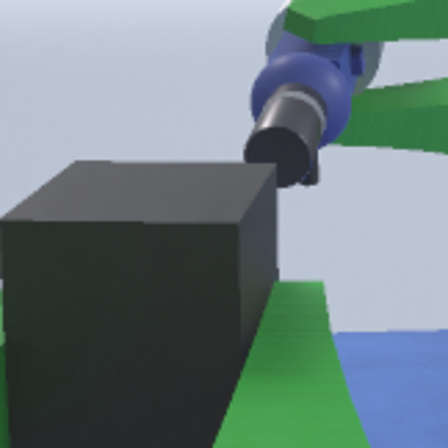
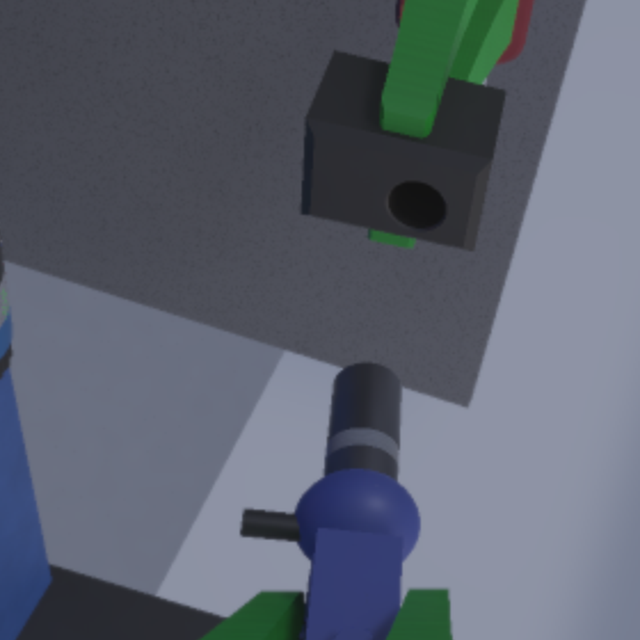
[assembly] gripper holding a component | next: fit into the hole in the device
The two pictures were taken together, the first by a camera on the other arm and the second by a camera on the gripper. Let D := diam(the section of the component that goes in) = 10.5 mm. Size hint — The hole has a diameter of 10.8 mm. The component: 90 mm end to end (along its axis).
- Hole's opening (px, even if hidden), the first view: (169, 264)
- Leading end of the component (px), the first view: (277, 157)
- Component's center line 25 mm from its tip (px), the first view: (299, 105)
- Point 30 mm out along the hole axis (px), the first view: (219, 196)
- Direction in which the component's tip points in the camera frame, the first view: [-0.06, 0.30, -0.95]
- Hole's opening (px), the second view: (416, 206)
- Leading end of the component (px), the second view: (367, 385)
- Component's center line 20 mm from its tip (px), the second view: (360, 488)
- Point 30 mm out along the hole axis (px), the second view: (387, 312)
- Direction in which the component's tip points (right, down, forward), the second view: [-0.06, -0.74, 0.67]
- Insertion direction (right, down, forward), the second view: [0.07, -0.73, 0.68]
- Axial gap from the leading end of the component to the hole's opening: 51.7 mm
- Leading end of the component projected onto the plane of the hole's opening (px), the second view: (421, 187)
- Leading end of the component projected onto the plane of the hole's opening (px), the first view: (210, 260)
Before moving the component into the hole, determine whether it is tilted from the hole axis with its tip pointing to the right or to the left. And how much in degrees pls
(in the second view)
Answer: Left, 8°
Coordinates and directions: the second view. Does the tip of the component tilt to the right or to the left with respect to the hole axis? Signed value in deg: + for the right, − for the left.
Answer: -8
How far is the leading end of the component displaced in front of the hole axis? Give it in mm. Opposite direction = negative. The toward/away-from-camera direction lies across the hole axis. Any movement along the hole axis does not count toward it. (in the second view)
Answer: 4.7
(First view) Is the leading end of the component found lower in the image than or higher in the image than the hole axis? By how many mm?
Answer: Higher, 0.5 mm
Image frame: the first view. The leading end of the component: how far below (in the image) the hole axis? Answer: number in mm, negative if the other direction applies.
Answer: -0.5
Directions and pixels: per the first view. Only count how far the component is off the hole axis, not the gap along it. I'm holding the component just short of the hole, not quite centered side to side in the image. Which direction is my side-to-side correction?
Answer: Leftward.
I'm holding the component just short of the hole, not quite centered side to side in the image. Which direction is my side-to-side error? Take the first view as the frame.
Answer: Rightward.
